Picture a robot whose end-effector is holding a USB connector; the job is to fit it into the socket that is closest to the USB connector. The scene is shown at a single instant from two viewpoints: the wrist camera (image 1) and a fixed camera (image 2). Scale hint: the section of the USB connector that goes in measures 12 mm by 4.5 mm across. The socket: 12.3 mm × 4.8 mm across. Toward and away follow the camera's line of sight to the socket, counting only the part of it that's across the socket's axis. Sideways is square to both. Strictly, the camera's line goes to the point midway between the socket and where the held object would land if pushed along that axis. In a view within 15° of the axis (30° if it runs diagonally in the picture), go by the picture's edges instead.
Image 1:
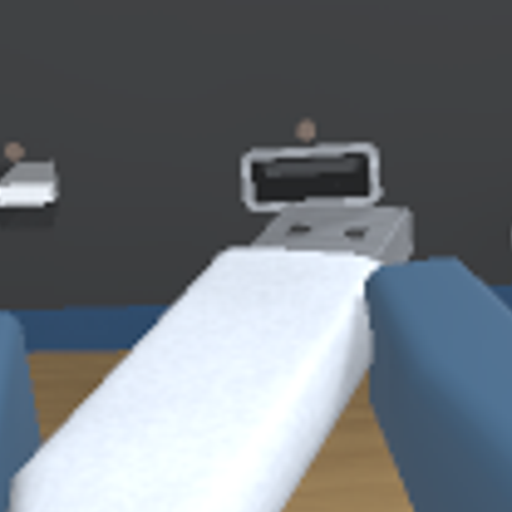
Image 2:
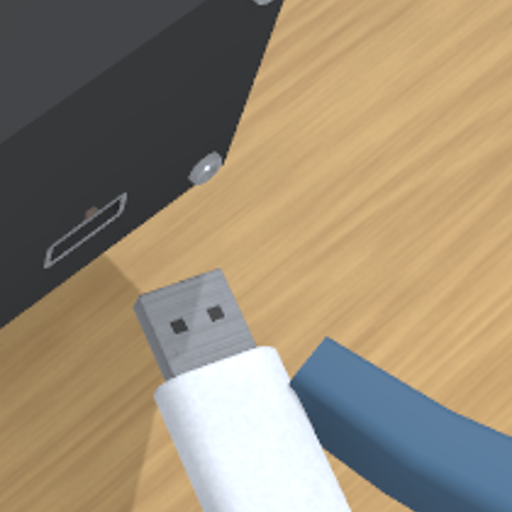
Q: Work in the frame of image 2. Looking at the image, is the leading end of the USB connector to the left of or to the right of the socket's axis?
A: right
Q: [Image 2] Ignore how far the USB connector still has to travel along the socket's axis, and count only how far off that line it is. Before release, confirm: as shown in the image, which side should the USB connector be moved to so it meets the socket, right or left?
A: Left
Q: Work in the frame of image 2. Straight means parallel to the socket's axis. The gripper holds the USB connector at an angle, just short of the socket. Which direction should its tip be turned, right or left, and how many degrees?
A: Left, 19 degrees
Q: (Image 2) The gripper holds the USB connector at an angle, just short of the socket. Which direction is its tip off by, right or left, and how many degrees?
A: Right, 19 degrees
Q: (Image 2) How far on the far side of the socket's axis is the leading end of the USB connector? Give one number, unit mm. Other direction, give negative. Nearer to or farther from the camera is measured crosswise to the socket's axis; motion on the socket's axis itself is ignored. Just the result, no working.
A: 2.5
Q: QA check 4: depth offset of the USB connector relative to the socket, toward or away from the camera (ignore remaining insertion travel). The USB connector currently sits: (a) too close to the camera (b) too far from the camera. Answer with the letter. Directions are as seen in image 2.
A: b
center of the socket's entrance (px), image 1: [310, 178]
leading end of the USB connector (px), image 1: [350, 226]
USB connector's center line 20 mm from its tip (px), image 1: [270, 335]
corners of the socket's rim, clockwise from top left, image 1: [249, 160], [368, 151], [371, 196], [254, 203]
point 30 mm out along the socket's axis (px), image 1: [291, 286]
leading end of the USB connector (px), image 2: [176, 286]
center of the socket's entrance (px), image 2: [85, 230]
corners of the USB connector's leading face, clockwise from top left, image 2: [138, 295], [221, 266], [212, 278], [131, 306]
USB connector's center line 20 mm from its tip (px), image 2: [238, 424]
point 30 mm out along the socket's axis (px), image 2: [240, 394]
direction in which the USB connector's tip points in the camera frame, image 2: [-0.35, -0.89, 0.29]
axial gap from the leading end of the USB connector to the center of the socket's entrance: 13.4 mm
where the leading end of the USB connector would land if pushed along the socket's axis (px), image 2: [108, 216]
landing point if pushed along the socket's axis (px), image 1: [352, 183]
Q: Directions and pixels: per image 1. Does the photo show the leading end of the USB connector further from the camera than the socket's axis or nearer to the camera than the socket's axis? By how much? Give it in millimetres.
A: 0.1 mm further
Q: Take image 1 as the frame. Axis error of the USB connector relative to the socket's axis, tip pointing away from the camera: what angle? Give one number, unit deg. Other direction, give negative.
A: -10
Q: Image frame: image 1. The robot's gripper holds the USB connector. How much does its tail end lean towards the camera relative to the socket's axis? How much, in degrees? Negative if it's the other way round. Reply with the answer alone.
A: -10
